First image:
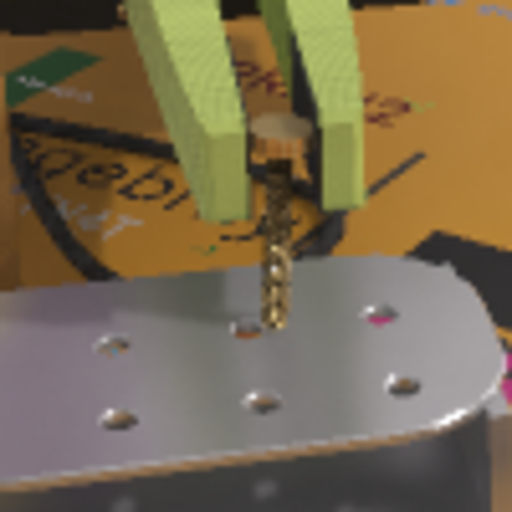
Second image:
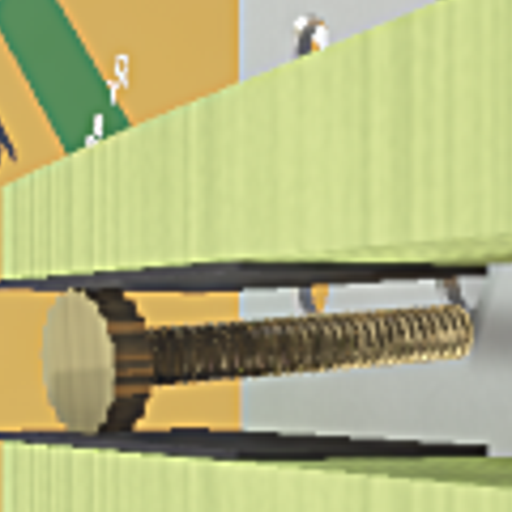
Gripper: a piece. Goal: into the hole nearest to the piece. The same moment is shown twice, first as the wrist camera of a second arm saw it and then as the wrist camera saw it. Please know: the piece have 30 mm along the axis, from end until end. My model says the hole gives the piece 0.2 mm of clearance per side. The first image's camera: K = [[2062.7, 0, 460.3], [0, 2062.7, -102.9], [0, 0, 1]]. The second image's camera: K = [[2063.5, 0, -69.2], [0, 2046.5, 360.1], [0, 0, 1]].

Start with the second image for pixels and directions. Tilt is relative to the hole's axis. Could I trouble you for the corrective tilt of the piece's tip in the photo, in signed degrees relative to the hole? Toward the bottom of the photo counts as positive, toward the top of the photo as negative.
+4°
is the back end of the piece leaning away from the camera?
no
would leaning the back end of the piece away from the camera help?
yes
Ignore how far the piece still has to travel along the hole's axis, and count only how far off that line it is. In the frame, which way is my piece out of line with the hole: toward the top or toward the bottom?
bottom
